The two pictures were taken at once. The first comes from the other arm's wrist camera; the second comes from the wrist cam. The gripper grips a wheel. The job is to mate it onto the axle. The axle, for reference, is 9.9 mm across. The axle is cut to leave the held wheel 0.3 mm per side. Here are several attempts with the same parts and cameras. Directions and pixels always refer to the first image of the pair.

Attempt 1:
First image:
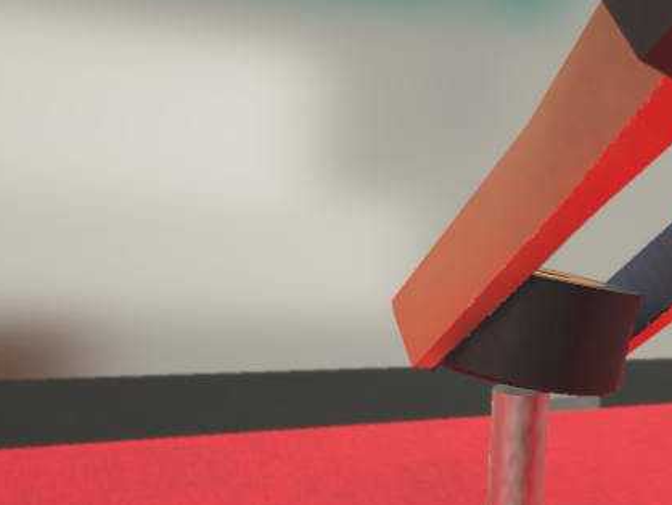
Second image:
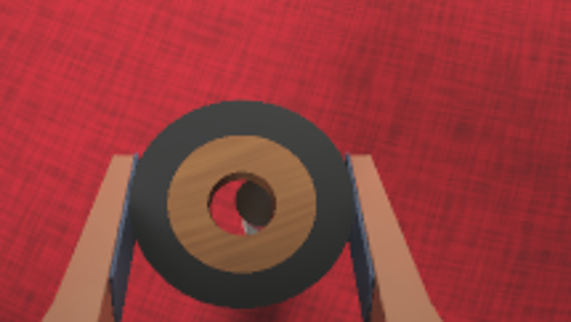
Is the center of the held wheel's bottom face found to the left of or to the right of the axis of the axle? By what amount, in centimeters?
left, 0.09 cm
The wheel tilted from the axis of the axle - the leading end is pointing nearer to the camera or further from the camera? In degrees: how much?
nearer, 2°
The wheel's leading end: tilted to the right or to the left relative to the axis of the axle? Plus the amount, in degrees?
left, 9°
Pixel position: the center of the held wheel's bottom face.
(517, 368)

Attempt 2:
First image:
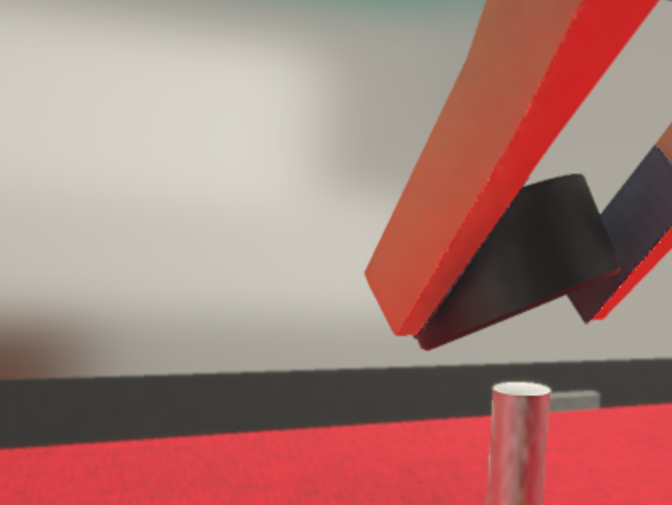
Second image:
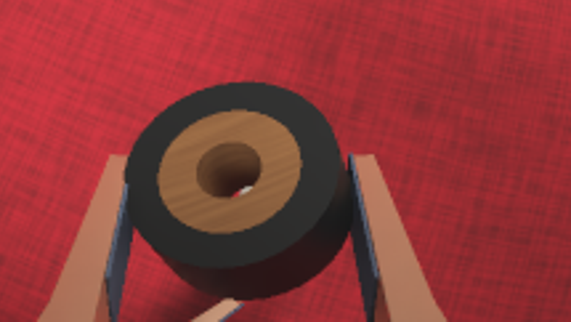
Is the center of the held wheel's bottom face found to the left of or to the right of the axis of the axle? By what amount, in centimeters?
left, 0.04 cm
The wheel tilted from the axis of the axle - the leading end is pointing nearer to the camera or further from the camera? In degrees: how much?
nearer, 7°
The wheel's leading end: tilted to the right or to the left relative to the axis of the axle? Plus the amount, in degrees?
right, 26°
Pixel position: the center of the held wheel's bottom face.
(524, 311)

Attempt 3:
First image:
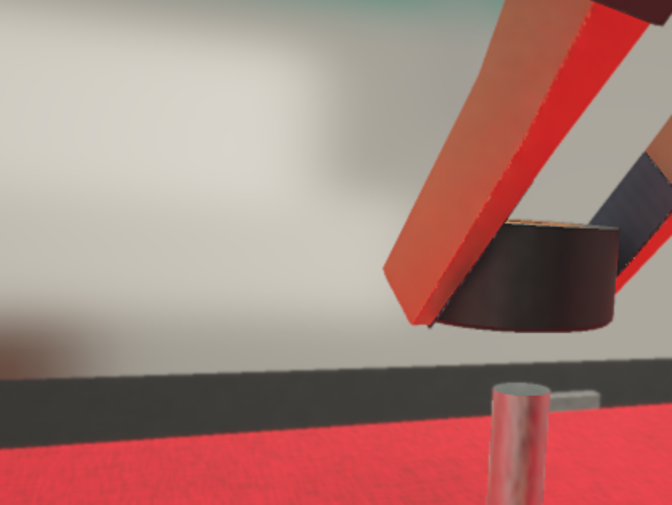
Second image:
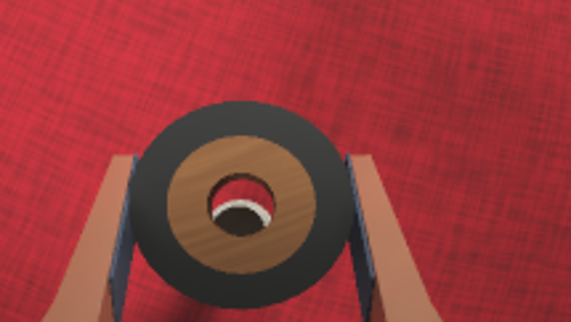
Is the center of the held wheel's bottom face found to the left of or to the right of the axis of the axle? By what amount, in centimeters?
left, 0.21 cm
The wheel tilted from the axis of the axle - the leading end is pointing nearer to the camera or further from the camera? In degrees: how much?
further, 1°
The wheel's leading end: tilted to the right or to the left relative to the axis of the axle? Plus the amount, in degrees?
0°
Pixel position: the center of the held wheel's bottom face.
(514, 316)

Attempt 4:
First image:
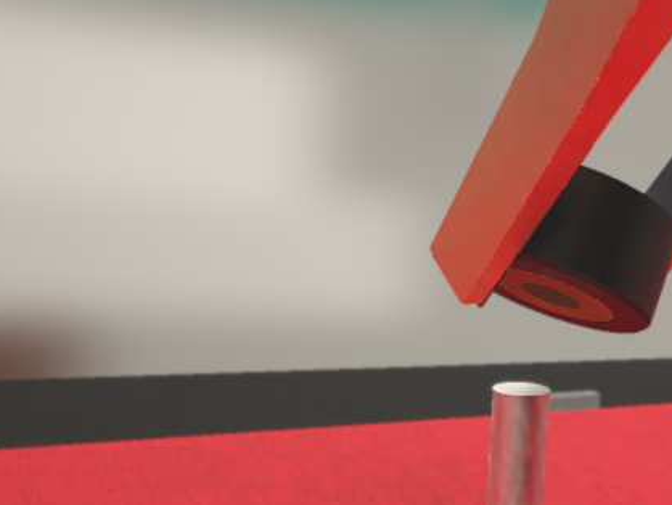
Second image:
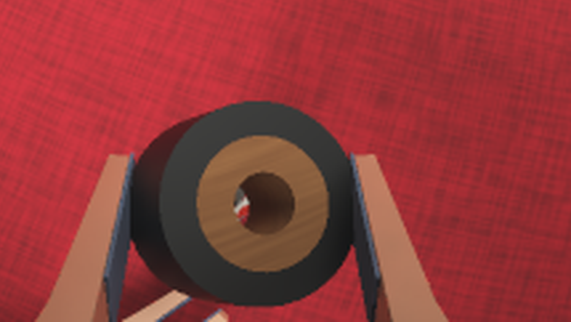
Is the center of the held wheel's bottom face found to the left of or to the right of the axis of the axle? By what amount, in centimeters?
right, 0.38 cm
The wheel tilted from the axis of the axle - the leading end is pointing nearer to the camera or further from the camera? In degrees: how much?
nearer, 20°
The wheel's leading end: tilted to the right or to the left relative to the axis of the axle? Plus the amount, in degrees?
left, 17°
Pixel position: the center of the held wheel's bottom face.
(550, 295)

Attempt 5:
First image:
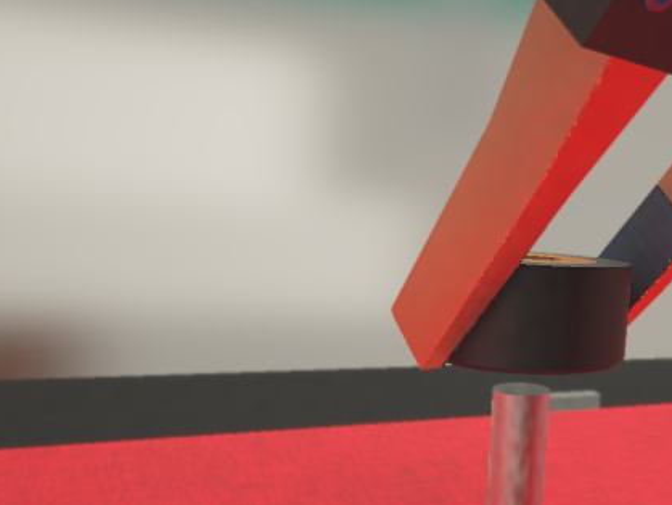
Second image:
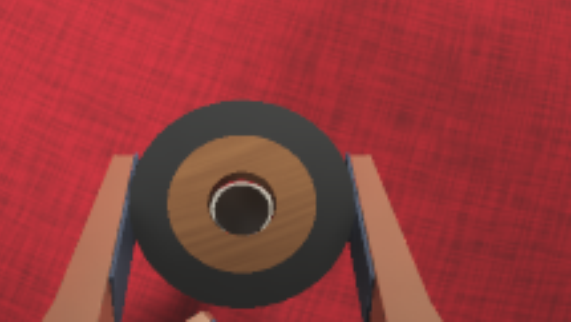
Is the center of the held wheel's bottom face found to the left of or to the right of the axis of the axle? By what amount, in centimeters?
0.00 cm
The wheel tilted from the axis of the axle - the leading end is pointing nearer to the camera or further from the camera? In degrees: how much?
0°
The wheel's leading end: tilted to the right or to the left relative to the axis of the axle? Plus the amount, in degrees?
0°
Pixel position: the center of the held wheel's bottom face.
(524, 354)
